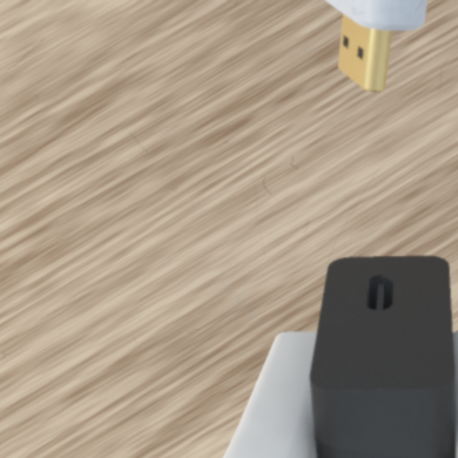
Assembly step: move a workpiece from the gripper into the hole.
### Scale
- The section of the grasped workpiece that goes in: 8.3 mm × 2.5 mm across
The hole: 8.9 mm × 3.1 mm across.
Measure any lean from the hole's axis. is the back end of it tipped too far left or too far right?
right
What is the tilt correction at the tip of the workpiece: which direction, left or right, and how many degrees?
Right, 9°
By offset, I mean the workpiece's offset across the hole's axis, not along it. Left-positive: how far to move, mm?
-1.0 mm
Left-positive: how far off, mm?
1.0 mm
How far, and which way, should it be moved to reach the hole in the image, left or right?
1.0 mm right
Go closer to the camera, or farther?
Farther.
